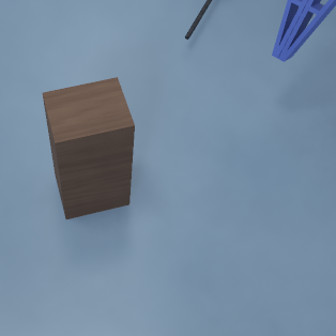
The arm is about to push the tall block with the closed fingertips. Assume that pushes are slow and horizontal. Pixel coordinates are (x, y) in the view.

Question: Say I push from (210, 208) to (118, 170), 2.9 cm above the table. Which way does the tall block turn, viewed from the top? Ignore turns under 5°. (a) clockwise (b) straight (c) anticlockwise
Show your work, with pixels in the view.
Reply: In the view, it goes mostly left.
The center of mass is at (89, 153). Projected to the push's height, it's at (90, 161).
The push's line passes through the center of mass.
Pushing left, through the center of mass, slides it with almost no turn.
Answer: b
